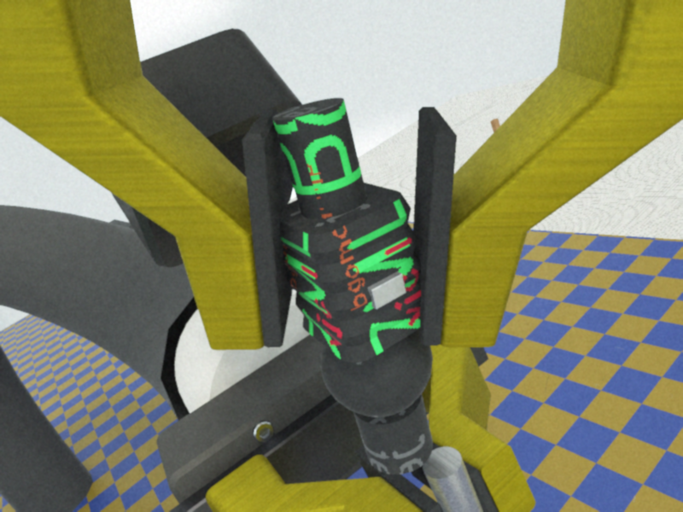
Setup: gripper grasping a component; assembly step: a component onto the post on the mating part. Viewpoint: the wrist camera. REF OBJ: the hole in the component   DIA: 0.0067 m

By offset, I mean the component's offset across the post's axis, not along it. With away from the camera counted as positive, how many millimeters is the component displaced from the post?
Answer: 2 mm
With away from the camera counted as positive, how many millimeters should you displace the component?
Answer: -2 mm
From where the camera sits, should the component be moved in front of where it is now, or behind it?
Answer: in front
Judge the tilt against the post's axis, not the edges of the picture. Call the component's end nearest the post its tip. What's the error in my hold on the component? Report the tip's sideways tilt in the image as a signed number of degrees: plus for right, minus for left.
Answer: -7°
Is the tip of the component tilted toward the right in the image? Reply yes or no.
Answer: no
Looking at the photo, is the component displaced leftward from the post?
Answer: Yes
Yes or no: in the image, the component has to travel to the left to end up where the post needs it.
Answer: No
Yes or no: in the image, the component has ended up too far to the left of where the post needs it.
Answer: Yes
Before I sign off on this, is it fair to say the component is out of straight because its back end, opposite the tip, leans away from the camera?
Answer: No
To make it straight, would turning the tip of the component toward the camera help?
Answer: Yes
